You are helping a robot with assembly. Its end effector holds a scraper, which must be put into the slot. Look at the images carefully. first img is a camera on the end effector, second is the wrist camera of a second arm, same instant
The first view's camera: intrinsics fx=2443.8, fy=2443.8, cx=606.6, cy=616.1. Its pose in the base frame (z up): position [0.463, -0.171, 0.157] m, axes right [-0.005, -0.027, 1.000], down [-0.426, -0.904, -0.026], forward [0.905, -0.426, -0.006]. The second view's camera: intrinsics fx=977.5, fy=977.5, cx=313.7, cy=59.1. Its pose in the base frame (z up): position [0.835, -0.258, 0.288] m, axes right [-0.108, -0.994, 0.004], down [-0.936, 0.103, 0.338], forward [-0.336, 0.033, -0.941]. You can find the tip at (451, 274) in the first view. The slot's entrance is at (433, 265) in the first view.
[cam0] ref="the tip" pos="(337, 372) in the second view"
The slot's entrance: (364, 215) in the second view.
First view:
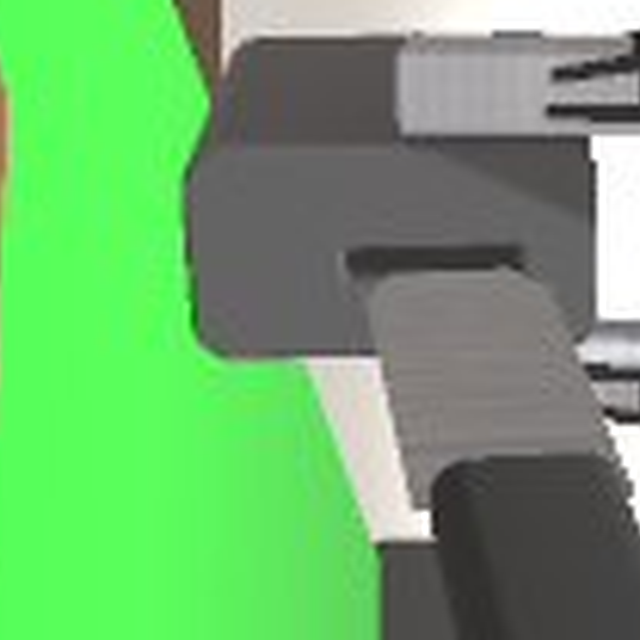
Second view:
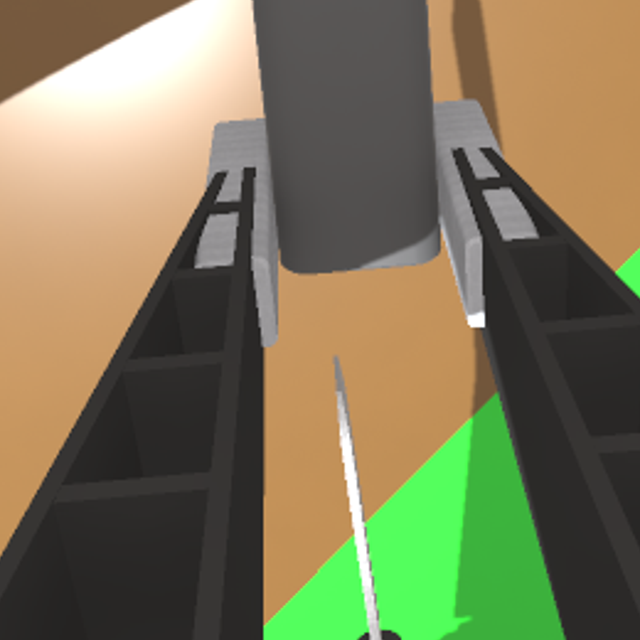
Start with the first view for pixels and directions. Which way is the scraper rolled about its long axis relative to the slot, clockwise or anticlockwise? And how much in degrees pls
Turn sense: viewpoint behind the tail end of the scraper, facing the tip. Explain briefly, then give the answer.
Across its tip, its midline runs from (392, 277) to (509, 272)
Matched to the slot, that would run from (392, 278) to (509, 271)
So it's rolled about 1° clockwise
So: clockwise, 1 deg
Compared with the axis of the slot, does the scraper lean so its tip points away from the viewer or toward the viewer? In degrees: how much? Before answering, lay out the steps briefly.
Tip at (451, 274)
50 mm back along its center line: (508, 452)
If it were straight, that would be at (453, 427)
The difference has a component of 25.9 px away from the viewer
At about 10.38 px/mm, that's 25.9 / 10.38 = 2.5 mm
Its tail end leans asin(2.5 / 50) = 3° that way, so its tip points toward the viewer
So: toward, 3 deg
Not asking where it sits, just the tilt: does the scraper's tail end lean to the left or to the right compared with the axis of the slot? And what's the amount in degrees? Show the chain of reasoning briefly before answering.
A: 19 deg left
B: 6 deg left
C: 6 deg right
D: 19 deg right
Tip at (451, 274)
50 mm back along its center line: (508, 452)
If it were straight, that would be at (453, 427)
The difference has a component of 55.1 px to the right
At about 11.02 px/mm, that's 55.1 / 11.02 = 5.0 mm
Its tail end leans asin(5.0 / 50) = 6° that way, so its tip points to the left
So: C
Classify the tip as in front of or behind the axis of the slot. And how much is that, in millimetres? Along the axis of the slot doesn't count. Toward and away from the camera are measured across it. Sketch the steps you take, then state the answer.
The first view: tip at (451, 274), slot at (433, 265)
The second view: tip at (337, 372), slot at (364, 215)
Let g be the gap along the axis, d the offset away from the first view's camera, and s the offset to the right in the first view
s ≈ 2.0 mm
In the first view it looks 1.0 mm out along the axis: 0.27 g + 0.96 d - 0.01 s = 1.0
In the second view it looks 28.1 mm out along the axis: 0.9 g - 0.03 d + 0.43 s = 28.1
Solving: g = 30.0 mm, d = -7.4 mm
So: in front, 7.4 mm
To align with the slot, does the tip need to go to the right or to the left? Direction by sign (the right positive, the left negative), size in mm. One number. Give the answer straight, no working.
-2.0
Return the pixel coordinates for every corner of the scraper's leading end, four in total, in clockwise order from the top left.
(391, 273), (509, 268), (509, 276), (392, 281)
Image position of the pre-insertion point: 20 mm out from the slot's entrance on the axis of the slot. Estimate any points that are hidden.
(433, 313)
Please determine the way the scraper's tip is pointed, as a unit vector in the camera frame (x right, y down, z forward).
[-0.16, -0.45, 0.88]
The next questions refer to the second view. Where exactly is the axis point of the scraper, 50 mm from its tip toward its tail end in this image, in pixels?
(372, 610)
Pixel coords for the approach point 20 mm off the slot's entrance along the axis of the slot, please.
(372, 315)
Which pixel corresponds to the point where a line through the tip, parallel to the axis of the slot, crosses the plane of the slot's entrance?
(323, 224)
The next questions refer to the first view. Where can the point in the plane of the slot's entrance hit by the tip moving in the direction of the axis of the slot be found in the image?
(449, 205)
